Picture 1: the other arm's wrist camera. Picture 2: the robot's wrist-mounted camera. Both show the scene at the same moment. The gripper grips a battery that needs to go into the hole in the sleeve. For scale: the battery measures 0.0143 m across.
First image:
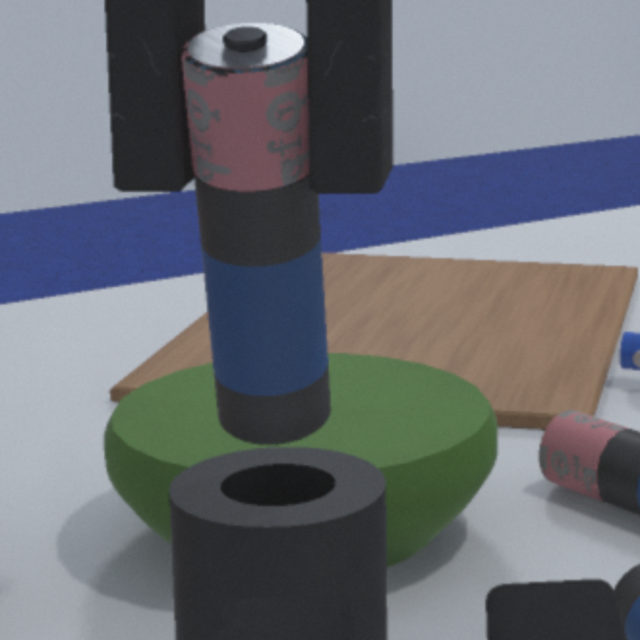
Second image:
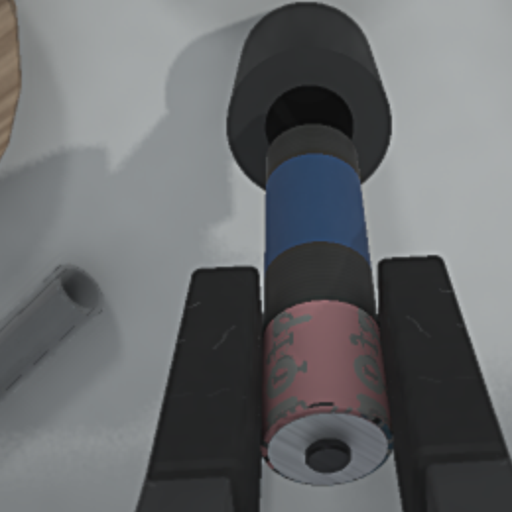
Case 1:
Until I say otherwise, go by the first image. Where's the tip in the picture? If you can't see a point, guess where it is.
(275, 413)
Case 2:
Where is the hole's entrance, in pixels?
(278, 484)
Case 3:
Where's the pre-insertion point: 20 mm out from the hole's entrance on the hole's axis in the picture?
(274, 334)
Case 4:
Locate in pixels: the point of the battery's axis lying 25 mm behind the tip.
(261, 240)
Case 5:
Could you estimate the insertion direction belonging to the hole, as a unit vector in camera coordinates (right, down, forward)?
[0.00, 0.97, 0.23]
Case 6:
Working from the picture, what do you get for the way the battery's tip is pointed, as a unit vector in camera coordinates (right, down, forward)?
[0.02, 0.87, 0.49]
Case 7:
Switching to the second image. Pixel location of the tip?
(311, 159)
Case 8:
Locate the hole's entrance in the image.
(309, 127)
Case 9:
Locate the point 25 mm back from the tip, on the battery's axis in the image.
(318, 277)
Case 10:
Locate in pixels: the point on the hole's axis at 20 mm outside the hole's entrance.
(311, 174)
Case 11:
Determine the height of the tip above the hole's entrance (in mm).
10.1
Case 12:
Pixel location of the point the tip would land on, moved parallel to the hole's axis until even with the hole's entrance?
(310, 136)
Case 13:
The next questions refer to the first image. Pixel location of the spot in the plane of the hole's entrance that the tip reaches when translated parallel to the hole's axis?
(276, 489)
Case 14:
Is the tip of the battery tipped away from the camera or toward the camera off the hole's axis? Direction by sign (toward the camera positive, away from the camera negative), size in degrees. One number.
-16
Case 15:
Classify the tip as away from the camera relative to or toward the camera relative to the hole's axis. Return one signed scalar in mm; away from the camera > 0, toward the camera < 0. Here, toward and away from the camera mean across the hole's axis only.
-1.7
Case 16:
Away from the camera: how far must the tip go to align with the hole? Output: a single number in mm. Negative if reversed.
1.7
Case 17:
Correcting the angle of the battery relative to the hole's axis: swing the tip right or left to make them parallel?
Left
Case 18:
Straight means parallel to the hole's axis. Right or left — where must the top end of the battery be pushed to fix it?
It must be pushed to the right.
